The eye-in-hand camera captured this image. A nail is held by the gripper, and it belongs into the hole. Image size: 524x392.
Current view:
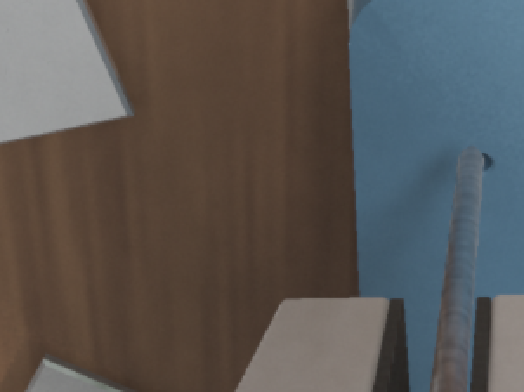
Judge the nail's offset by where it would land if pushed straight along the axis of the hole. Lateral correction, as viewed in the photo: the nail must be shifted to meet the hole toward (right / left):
Right

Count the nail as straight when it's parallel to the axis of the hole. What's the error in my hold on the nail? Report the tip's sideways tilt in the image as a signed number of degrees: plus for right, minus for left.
2°

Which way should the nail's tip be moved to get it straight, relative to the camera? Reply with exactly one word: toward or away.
toward

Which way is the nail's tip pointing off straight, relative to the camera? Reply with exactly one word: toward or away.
away

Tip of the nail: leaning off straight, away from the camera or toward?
Away

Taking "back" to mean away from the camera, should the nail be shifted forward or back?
back

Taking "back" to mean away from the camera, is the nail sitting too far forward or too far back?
too far forward
